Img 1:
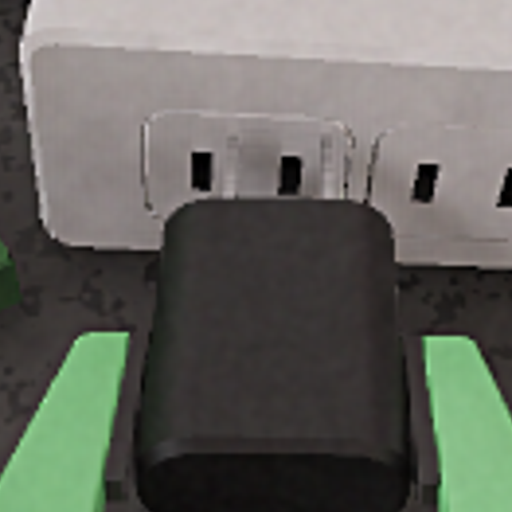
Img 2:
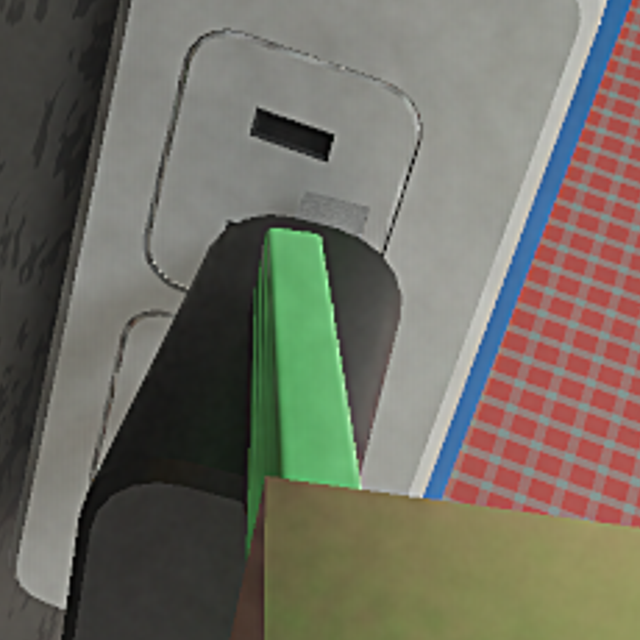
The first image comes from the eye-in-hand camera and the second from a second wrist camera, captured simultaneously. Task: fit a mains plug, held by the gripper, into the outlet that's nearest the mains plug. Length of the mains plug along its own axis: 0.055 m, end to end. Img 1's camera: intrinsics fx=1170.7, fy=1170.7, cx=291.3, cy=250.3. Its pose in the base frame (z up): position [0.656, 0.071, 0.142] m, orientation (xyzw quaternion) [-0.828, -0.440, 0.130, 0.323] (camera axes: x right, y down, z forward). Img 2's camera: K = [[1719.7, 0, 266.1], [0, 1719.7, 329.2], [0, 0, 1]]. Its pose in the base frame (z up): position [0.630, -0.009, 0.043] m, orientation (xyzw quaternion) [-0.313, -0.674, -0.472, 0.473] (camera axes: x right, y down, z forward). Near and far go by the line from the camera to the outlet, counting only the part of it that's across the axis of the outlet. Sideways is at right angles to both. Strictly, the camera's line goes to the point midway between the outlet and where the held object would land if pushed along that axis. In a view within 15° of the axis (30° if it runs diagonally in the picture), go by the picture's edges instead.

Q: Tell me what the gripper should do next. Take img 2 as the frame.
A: Swing the mains plug's back end 3.8° to the left, pivoting on its leading end. Turn it 3.6° clockwise, as seen from its back end. Move the mains plug 7.3 mm to the left and 3.1 mm toward the viewer. Then slide it straight in.
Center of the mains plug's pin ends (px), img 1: [280, 150]
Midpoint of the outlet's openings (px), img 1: [245, 174]
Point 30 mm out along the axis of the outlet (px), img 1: [237, 344]
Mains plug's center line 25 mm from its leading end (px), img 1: [277, 283]
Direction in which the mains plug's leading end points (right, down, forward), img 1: [0.01, -0.71, 0.70]
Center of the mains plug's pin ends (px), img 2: [324, 260]
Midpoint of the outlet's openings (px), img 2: [276, 191]
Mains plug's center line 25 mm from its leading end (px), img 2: [271, 402]
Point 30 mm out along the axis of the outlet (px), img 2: [178, 348]
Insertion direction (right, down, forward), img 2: [0.27, -0.49, 0.83]
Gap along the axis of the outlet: 1.5 mm
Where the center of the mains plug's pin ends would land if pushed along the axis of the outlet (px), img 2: [328, 253]
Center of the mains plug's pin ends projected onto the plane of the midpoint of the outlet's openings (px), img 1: [280, 142]
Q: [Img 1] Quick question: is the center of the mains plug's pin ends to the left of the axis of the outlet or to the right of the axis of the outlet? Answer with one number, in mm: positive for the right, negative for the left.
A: +4.7
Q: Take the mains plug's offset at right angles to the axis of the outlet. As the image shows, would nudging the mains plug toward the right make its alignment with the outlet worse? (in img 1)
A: Yes
